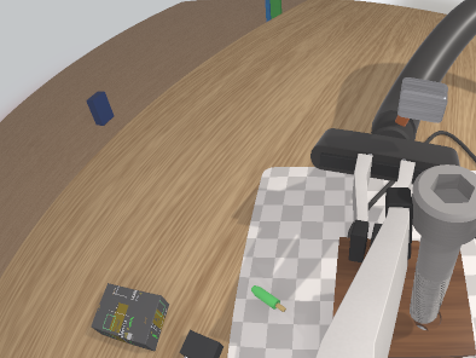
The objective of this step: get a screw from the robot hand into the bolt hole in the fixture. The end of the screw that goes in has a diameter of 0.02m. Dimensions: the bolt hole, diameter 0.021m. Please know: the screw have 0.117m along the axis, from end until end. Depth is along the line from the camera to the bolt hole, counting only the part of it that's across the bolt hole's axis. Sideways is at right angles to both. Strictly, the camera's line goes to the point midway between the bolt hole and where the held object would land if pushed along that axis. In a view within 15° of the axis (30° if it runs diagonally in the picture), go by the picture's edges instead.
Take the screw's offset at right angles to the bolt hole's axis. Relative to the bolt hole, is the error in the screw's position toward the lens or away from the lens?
Toward the lens
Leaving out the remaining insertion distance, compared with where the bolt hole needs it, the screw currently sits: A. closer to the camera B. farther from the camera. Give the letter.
A
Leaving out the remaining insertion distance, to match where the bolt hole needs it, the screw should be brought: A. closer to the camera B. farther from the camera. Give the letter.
B
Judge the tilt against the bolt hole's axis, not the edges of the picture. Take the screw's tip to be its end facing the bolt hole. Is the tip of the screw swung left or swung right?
It's swung right.
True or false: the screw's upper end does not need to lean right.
false
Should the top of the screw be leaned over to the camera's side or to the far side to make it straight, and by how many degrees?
To the far side, 3 degrees.
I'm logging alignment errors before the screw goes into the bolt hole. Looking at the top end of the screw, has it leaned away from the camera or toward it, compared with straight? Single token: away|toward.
toward
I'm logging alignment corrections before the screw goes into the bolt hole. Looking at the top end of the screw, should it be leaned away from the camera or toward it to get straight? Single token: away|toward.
away
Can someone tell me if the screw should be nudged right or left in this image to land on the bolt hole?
It should be nudged right.
